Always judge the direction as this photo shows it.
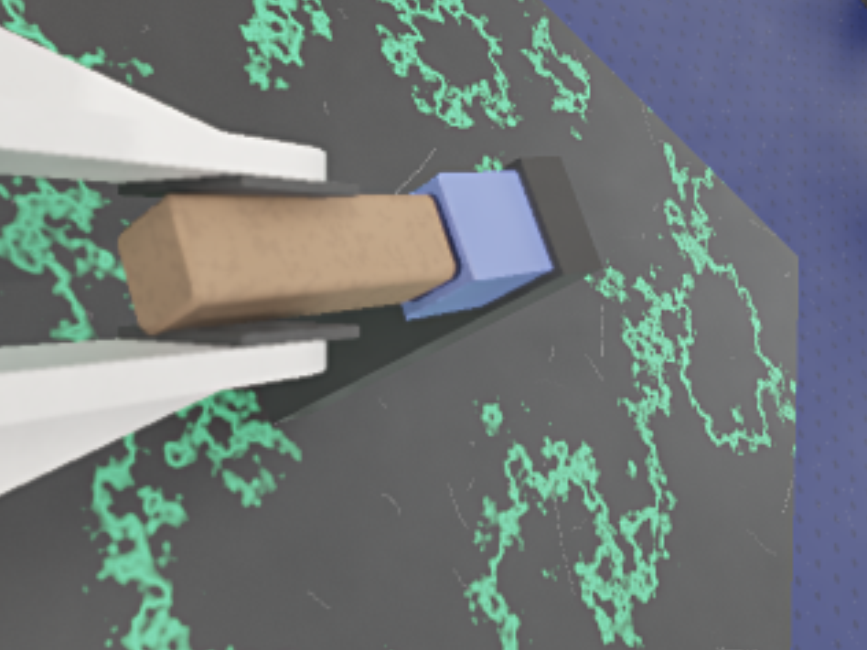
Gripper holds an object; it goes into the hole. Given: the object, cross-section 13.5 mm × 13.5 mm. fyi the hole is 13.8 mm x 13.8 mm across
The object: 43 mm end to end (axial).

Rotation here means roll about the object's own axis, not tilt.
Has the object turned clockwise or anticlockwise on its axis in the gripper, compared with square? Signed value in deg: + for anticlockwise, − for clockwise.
21
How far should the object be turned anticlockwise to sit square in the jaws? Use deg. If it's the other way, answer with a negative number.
-21
